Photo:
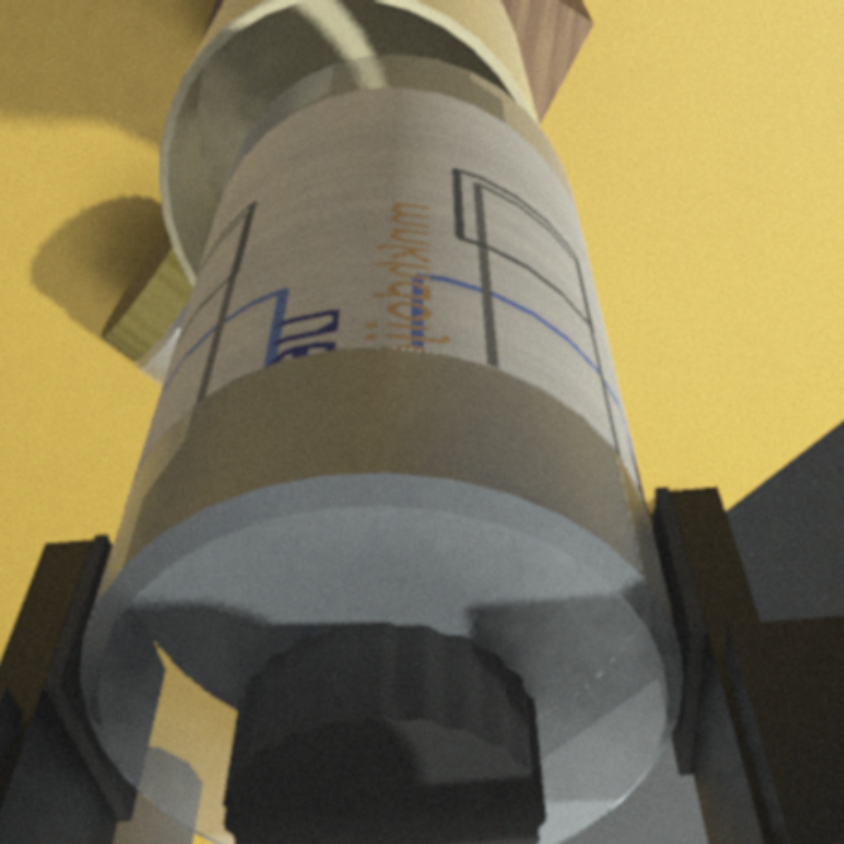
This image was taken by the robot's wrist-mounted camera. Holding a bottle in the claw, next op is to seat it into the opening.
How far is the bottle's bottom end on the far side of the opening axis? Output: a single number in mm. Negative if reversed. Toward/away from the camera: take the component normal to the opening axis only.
1.6
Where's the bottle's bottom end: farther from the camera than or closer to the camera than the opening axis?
Farther
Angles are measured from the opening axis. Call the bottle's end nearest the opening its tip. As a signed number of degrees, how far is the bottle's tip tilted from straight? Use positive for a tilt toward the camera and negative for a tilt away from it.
+3°
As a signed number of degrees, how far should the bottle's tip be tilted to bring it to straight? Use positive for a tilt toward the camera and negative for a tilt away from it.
-3°
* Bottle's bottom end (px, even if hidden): (403, 243)
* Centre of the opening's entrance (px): (359, 211)
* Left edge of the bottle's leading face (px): (236, 224)
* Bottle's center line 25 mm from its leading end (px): (401, 311)
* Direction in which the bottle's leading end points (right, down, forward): [-0.05, -0.72, 0.69]
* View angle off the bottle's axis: 25°
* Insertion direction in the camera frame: [-0.06, -0.69, 0.72]
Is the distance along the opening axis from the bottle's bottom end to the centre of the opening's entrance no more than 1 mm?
No
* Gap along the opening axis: 8.2 mm
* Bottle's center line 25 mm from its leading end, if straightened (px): (401, 304)
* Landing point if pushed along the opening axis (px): (403, 226)
